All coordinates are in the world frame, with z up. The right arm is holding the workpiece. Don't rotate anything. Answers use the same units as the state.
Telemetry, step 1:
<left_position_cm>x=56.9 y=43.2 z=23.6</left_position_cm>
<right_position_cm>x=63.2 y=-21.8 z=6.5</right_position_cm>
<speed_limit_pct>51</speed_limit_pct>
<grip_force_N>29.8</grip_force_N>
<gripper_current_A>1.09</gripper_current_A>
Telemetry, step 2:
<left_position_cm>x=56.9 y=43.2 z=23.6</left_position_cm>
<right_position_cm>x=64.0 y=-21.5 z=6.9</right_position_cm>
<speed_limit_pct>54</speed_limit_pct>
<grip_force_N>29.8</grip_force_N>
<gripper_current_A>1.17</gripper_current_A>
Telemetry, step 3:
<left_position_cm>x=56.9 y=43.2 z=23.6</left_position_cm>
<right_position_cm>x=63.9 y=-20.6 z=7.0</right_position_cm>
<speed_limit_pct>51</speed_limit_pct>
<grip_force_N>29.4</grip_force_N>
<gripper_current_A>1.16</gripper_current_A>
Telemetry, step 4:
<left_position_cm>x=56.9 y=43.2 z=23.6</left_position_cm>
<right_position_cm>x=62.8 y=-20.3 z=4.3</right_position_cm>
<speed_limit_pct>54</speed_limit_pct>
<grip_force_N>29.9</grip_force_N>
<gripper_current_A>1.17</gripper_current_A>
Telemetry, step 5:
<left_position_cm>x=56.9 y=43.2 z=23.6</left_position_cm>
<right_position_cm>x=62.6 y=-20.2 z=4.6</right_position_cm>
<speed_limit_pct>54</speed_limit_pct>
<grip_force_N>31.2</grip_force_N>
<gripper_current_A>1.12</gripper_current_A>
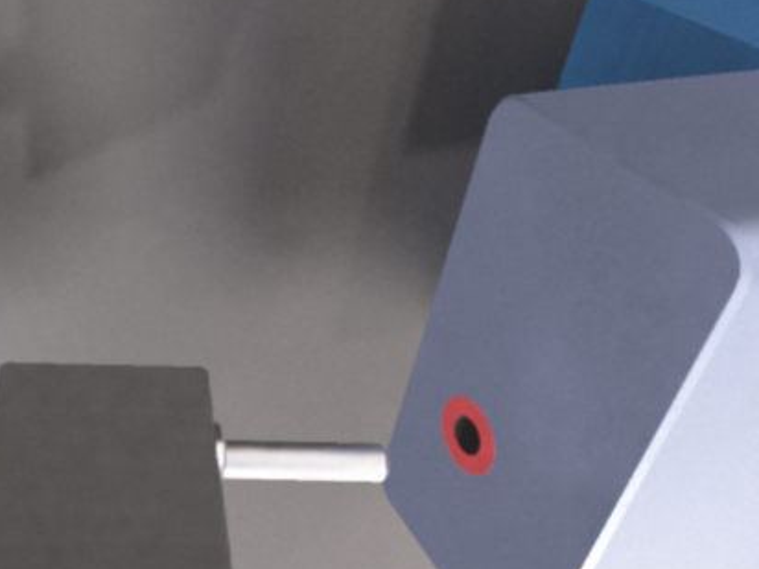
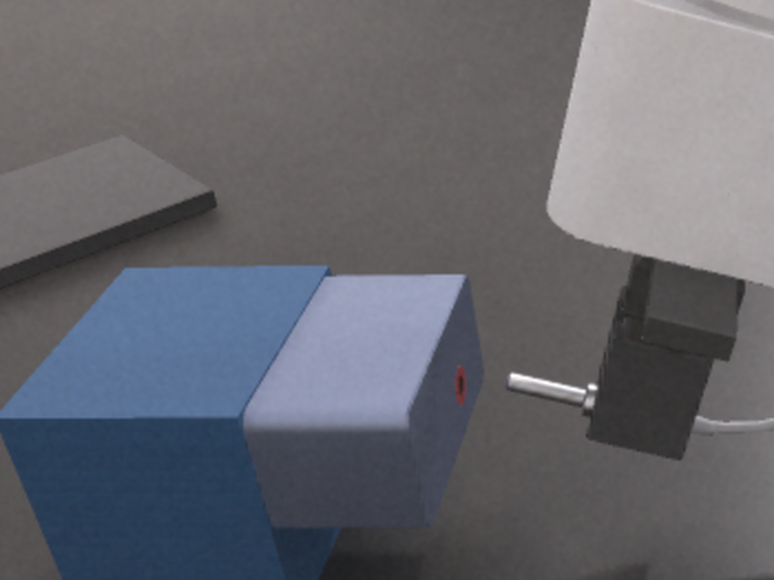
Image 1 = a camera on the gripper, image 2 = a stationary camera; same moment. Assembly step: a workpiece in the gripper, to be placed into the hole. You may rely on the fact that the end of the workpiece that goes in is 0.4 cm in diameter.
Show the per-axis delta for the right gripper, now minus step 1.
x=-0.6 y=1.6 z=-1.9
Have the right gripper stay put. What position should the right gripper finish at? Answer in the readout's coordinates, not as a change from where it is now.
x=62.6 y=-20.2 z=4.6
